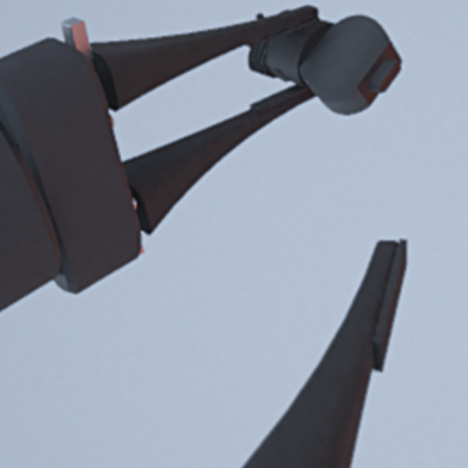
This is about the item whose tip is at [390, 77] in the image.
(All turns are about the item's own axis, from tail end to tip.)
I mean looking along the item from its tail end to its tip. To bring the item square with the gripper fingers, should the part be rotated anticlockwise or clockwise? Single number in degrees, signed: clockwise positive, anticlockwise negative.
-32

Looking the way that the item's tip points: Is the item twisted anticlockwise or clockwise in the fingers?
clockwise
